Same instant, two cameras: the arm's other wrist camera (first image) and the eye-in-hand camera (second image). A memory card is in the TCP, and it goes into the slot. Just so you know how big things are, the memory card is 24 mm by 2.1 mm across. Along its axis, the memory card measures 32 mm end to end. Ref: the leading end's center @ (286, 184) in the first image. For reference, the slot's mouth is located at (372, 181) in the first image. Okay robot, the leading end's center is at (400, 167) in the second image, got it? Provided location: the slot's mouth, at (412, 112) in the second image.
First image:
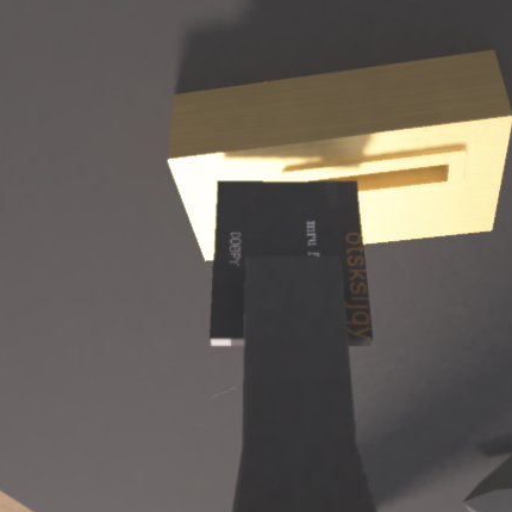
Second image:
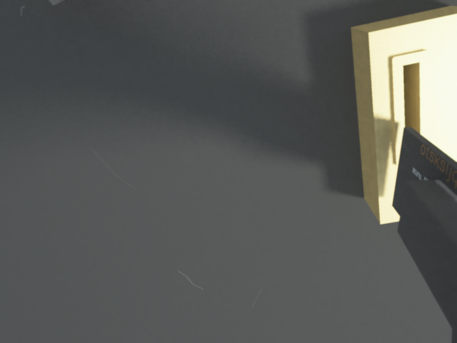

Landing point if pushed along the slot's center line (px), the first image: (286, 173)
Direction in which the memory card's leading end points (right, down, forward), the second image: [0.01, -0.41, 0.91]
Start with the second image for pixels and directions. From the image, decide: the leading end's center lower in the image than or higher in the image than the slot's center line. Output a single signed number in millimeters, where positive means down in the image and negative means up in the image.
15.4
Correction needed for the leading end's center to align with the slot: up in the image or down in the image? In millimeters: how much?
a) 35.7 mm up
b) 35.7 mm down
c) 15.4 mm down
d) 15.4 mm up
d
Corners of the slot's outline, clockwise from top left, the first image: (297, 181), (449, 163), (447, 181), (300, 198)
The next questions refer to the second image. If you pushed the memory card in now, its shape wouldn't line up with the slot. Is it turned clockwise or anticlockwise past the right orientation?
It's turned clockwise past it.
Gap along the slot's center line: 2.5 mm
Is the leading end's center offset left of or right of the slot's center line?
Left
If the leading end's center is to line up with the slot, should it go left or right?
Right
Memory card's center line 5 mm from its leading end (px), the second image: (407, 175)
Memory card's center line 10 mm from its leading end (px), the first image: (288, 228)
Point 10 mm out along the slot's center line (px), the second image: (428, 123)
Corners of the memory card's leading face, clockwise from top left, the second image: (403, 127), (411, 126), (398, 205), (391, 205)
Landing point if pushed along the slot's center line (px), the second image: (397, 164)
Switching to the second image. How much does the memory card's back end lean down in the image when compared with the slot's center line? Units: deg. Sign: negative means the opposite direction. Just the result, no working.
0
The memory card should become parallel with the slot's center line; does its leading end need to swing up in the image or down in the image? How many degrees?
0 deg
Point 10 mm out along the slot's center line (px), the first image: (377, 224)
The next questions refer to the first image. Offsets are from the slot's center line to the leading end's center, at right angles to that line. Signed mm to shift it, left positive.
-14.9 mm
